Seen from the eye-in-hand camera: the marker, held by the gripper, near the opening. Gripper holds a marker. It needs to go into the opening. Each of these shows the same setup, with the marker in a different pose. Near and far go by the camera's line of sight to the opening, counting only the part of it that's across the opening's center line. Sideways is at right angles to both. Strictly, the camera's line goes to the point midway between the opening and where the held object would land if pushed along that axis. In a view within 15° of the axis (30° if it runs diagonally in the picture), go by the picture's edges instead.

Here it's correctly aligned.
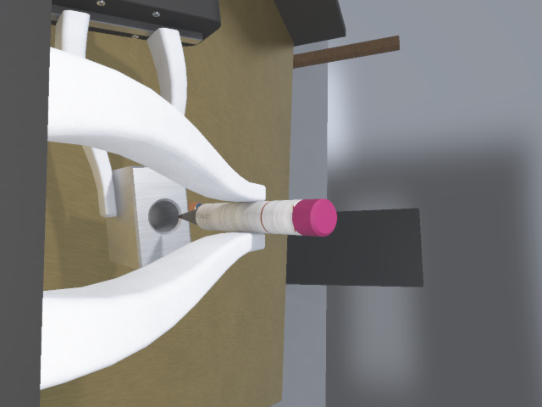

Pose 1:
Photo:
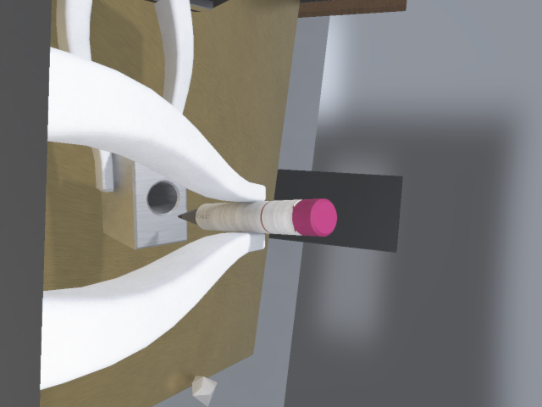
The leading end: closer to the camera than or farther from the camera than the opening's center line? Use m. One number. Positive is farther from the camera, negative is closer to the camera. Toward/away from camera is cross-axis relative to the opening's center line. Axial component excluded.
0.0023
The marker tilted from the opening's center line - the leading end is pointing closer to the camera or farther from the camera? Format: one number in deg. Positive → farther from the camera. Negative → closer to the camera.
5
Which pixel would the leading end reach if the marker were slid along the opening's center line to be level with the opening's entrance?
(163, 211)

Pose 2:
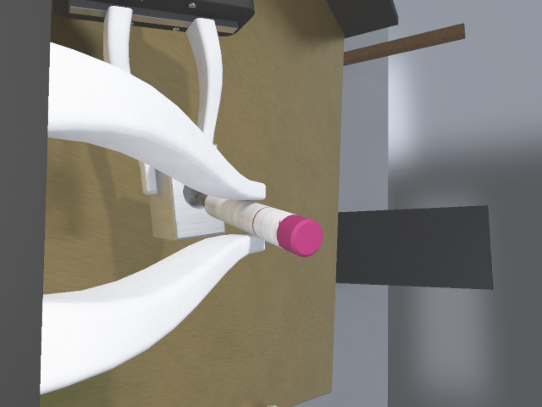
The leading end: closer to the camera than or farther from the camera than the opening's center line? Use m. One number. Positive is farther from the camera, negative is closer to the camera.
-0.0112
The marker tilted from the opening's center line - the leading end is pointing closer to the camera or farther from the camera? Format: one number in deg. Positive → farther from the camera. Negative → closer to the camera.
2
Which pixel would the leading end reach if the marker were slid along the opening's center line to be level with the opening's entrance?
(182, 198)

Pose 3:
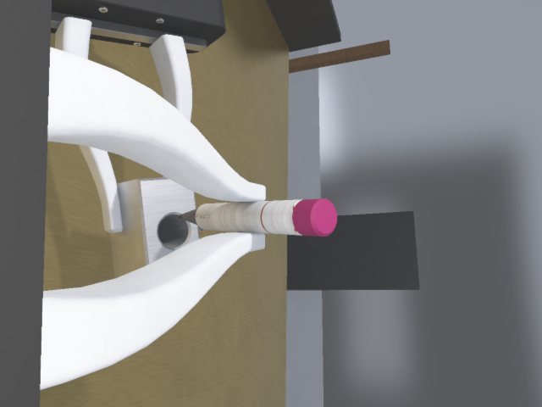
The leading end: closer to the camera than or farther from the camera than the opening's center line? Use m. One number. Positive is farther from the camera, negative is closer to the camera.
0.0001
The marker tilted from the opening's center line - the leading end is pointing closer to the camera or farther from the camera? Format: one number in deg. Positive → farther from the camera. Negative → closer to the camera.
1
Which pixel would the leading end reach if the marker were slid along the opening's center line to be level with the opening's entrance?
(174, 216)

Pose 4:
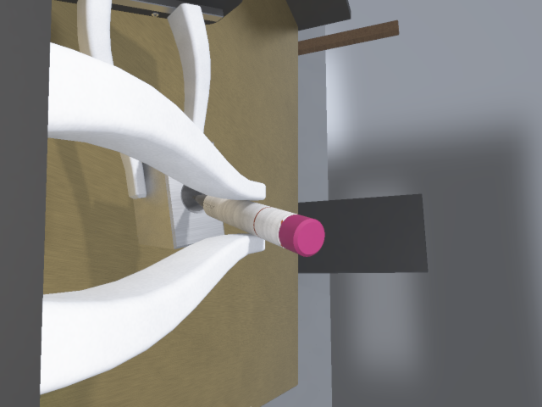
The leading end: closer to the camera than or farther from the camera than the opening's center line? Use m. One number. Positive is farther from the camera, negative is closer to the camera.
-0.0043
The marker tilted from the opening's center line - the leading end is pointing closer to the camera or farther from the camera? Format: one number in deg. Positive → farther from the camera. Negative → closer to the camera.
8
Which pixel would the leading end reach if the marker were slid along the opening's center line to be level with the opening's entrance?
(190, 197)

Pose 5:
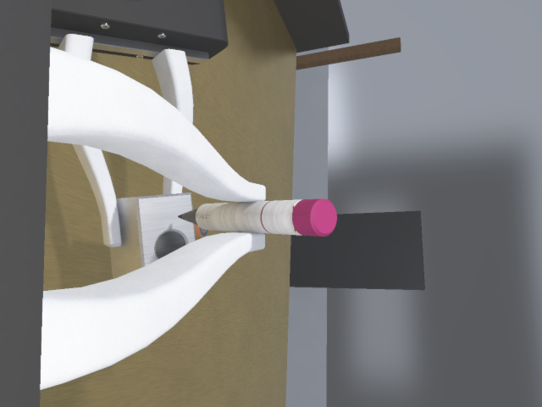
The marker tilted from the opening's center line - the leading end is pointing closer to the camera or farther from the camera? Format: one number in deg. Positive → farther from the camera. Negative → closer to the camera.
0
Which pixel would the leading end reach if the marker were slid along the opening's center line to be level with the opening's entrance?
(172, 216)

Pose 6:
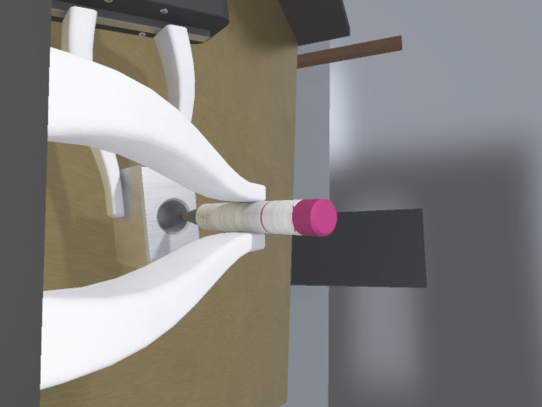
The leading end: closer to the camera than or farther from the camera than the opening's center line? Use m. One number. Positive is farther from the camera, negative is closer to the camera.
-0.0019
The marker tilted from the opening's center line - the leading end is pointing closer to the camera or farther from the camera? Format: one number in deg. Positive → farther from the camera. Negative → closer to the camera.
0
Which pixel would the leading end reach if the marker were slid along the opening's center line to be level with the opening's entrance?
(171, 216)

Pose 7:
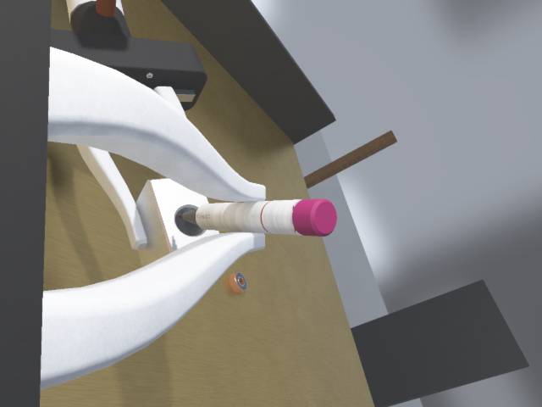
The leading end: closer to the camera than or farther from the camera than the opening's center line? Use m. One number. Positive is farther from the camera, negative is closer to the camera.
-0.0092
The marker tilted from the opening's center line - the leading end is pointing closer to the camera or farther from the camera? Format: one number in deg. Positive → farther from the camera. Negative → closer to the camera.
15
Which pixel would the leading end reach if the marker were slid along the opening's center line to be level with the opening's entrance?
(173, 224)
